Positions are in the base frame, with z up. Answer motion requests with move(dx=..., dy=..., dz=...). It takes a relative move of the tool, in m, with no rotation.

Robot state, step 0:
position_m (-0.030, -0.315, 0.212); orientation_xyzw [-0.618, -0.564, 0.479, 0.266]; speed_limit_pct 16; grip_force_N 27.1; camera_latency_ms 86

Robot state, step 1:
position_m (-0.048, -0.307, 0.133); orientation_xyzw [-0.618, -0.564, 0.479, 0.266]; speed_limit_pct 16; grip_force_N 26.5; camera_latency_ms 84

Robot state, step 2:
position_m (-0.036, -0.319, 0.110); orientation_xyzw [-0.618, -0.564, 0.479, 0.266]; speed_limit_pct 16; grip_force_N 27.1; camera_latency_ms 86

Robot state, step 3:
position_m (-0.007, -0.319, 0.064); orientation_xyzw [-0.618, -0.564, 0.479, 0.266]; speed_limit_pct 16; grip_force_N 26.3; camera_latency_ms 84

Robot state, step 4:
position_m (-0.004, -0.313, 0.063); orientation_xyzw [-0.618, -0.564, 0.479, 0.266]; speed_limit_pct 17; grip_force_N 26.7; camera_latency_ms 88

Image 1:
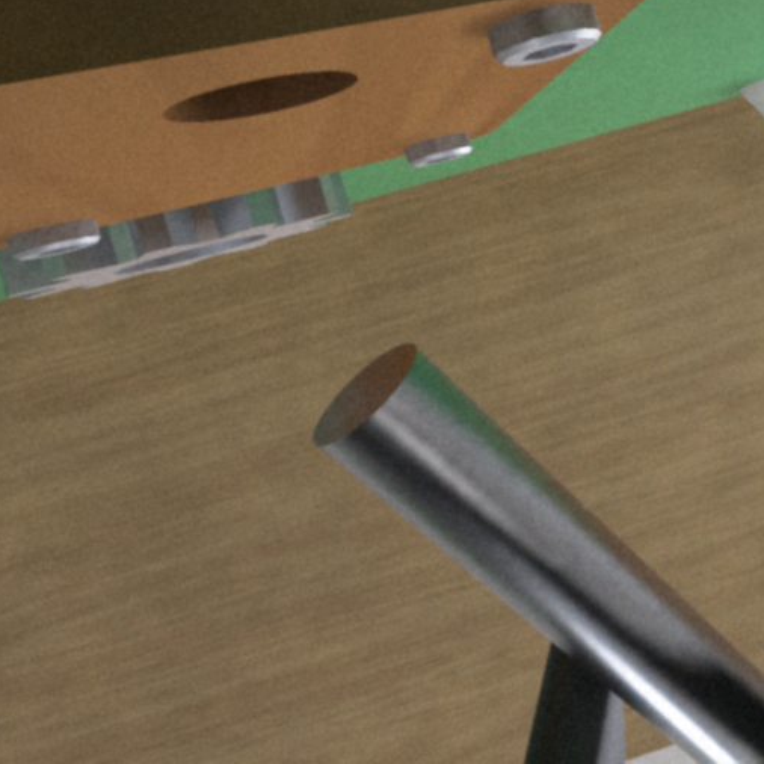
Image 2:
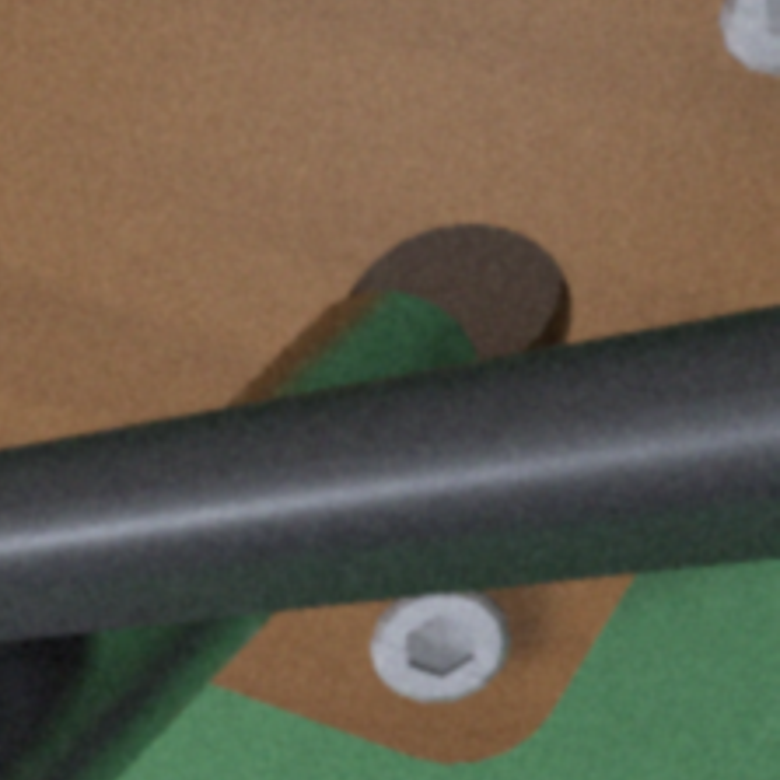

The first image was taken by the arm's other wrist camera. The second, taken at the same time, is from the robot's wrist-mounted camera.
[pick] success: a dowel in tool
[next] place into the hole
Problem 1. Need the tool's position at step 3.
(-0.007, -0.319, 0.064)
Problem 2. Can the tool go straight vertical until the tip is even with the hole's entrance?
move(dx=0.000, dy=0.000, dz=-0.016)
